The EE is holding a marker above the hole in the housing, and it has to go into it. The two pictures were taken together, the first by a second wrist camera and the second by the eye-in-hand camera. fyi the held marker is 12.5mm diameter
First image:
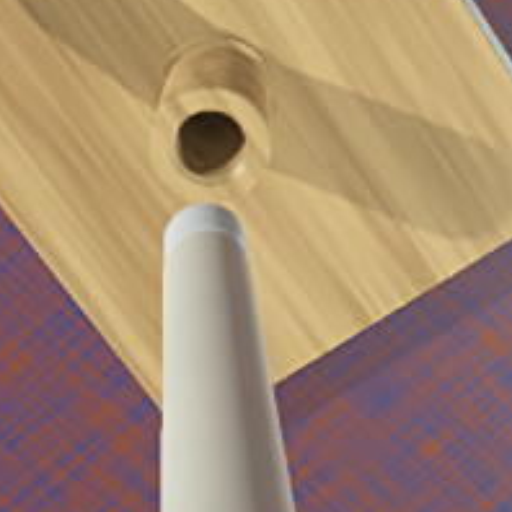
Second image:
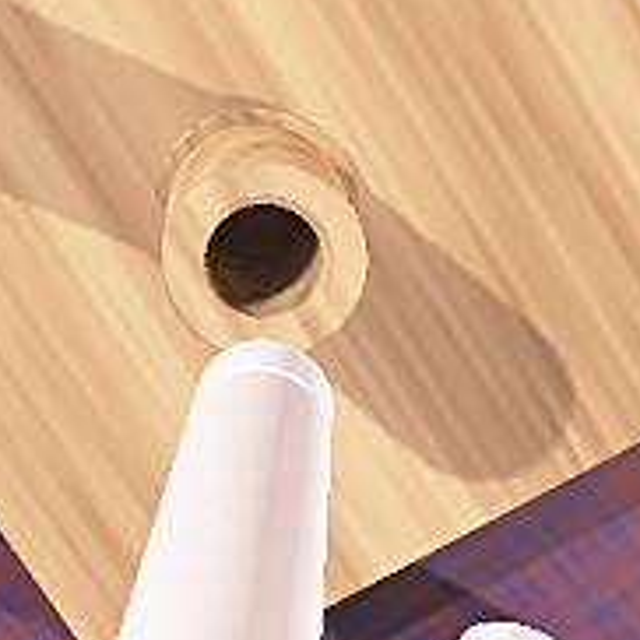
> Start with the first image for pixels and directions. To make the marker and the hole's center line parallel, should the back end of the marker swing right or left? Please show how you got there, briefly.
Leading end at (204, 238)
50 mm back along its center line: (224, 477)
If it were straight, that would be at (174, 481)
The difference has a component of 50.0 px right
At about 10.09 px/mm, that's 50.0 / 10.09 = 5.0 mm
Its back end leans asin(5.0 / 50) = 6° that way, so its leading end points left
Final answer: Left
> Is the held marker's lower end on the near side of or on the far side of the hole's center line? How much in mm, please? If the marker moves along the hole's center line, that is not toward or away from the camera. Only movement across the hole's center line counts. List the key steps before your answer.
The first image: leading end at (204, 238), hole at (209, 146)
The second image: leading end at (264, 400), hole at (263, 264)
Let g be the gap along the axis, d the offset away from the first image's camera, and s the offset to the right in the first image
s ≈ 1.2 mm
In the first image it looks 13.7 mm out along the axis: 0.38 g + 0.93 d - 0.01 s = 13.7
In the second image it looks 12.5 mm out along the axis: 0.25 g - 0.91 d - 0.32 s = 12.5
Solving: g = 42.3 mm, d = -2.5 mm
Final answer: Near side, 2.5 mm
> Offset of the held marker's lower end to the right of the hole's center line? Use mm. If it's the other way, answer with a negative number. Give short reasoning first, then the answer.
Leading end at (204, 238), hole at (209, 146)
Gap along the axis ≈ 42.4 mm
Pushed straight in, it lands at (217, 136)
Its miss has a component of 6.0 px right
Scale that way ≈ 5.01 px/mm
Offset = 6.0 / 5.01 = 1.2 mm
Final answer: 1.2
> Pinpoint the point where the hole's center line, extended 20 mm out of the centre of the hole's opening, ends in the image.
(203, 189)
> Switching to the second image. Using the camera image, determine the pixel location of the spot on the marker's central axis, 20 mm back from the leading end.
(249, 484)
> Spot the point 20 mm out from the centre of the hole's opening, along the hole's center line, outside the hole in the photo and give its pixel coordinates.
(271, 310)
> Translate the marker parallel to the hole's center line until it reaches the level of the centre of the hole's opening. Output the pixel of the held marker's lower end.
(250, 281)
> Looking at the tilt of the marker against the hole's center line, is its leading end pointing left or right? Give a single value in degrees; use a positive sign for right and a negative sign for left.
6
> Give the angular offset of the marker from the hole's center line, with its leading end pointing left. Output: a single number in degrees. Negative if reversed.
-6
